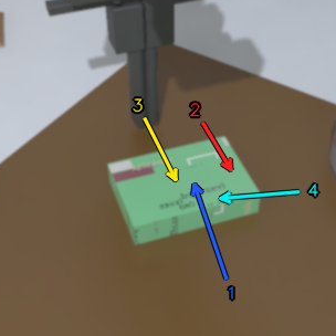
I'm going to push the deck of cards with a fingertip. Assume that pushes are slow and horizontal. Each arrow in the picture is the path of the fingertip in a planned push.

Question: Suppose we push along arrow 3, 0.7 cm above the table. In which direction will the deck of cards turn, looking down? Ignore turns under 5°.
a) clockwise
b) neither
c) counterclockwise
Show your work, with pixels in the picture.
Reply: The push goes from (145, 118) to (175, 179).
In the picture, it goes mostly down.
The center of mass is at (182, 187).
The push's line passes through the center of mass.
Pushing down, through the center of mass, slides it with almost no turn.
Answer: b
